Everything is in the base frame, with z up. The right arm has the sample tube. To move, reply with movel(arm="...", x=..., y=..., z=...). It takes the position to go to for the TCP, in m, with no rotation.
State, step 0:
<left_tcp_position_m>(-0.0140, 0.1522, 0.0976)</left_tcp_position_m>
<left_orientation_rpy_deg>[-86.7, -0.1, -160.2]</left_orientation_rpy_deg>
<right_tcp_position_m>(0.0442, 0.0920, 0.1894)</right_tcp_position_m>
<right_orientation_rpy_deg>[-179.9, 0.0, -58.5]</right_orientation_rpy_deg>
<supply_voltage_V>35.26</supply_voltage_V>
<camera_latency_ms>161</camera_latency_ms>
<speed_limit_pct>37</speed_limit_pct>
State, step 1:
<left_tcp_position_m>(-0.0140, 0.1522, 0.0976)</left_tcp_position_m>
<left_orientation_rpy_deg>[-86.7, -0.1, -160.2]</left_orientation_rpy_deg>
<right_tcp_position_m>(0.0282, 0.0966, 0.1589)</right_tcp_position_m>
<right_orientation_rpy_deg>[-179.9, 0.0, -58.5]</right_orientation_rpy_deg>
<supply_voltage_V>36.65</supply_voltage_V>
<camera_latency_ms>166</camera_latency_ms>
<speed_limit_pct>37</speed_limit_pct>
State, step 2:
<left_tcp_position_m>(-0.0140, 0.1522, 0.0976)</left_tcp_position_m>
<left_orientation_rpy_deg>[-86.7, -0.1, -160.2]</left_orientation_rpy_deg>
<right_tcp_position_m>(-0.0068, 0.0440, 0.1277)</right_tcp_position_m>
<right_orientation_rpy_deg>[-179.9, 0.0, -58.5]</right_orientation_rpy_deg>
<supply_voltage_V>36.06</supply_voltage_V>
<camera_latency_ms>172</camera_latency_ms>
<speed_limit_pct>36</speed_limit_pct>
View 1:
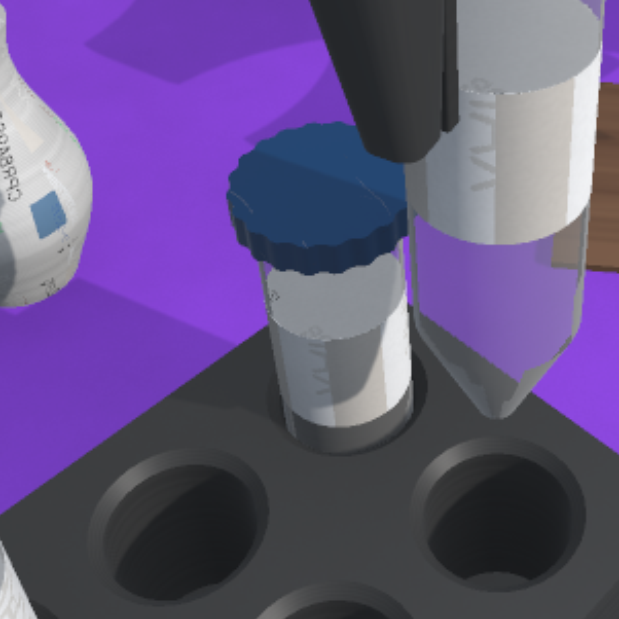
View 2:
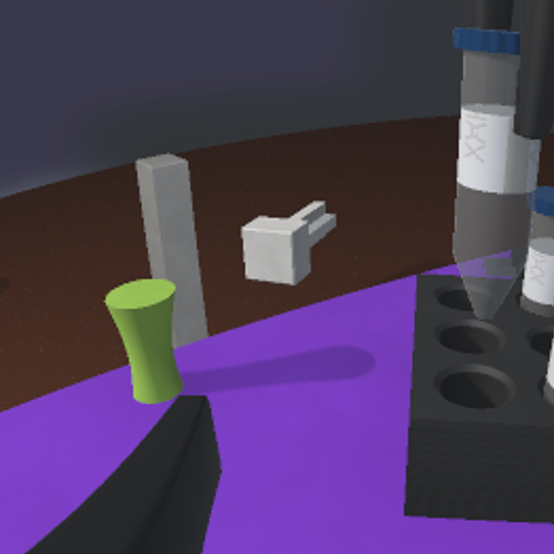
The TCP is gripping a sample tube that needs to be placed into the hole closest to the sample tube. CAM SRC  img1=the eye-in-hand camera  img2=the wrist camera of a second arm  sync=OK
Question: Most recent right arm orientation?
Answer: [-179.9, 0.0, -58.5]
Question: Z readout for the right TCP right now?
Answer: 0.1277
